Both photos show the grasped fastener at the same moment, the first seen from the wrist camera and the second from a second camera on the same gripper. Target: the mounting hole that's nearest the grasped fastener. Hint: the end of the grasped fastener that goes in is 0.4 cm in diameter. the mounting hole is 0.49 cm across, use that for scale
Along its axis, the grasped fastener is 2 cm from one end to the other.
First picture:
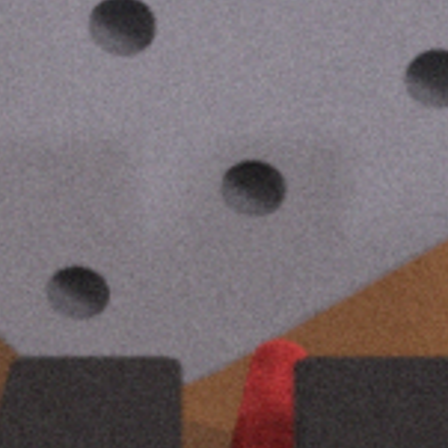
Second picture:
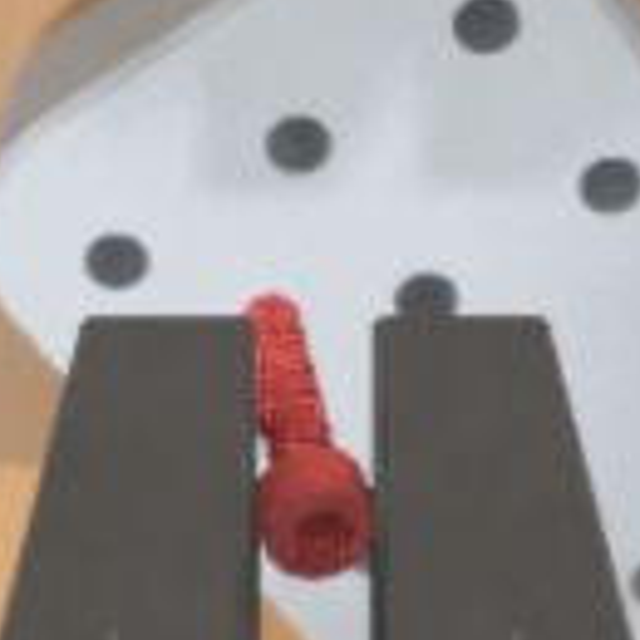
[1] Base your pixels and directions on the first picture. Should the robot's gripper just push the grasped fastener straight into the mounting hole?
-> Not yet. Swing the grasped fastener's tail end 7° right and 2° toward the camera, pivoting on its leading end. Move the grasped fastener 2.3 mm left. Then push it straight in.
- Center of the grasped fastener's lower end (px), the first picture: [281, 363]
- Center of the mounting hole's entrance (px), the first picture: [253, 188]
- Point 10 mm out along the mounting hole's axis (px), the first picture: [249, 267]
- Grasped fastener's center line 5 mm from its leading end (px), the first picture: [270, 416]
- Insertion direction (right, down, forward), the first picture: [0.03, -0.34, 0.94]
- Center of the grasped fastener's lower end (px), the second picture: [269, 319]
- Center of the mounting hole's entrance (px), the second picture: [298, 145]
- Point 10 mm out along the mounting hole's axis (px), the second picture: [302, 224]
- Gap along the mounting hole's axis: 20.3 mm
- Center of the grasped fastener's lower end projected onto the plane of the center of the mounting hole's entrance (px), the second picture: [266, 145]
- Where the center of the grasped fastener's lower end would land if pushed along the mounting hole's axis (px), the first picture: [284, 189]
